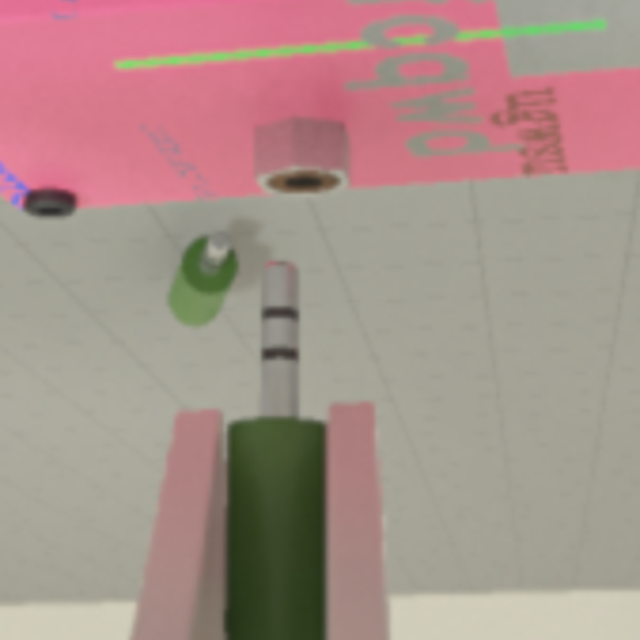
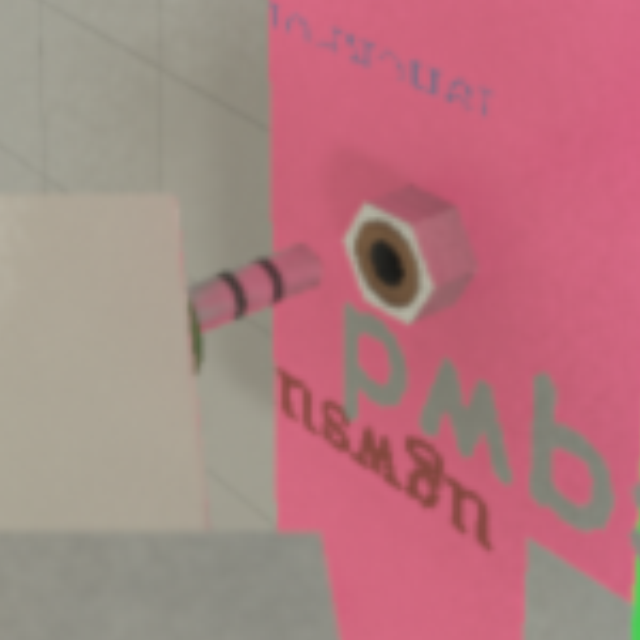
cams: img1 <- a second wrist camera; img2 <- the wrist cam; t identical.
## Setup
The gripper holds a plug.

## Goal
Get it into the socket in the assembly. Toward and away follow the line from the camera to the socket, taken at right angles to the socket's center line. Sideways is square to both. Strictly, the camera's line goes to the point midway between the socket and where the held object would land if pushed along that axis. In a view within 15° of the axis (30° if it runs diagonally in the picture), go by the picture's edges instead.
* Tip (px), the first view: (280, 264)
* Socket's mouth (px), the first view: (303, 182)
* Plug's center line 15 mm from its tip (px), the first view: (279, 438)
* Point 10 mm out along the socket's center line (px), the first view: (306, 290)
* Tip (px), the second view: (311, 263)
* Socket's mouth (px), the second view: (387, 263)
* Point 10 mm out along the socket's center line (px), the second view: (287, 305)
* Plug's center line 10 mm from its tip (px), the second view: (206, 304)
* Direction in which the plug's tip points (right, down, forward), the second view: [0.82, -0.22, 0.52]
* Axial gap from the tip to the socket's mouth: 7 mm
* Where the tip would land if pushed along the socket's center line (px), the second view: (384, 233)
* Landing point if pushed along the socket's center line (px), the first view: (278, 184)
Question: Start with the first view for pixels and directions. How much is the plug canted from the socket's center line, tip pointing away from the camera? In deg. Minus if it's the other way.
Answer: 0
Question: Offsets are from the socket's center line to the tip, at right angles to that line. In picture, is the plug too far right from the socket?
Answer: No
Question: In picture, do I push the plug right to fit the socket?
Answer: Yes
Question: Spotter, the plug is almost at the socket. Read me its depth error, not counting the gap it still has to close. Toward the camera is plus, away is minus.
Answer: -1 mm
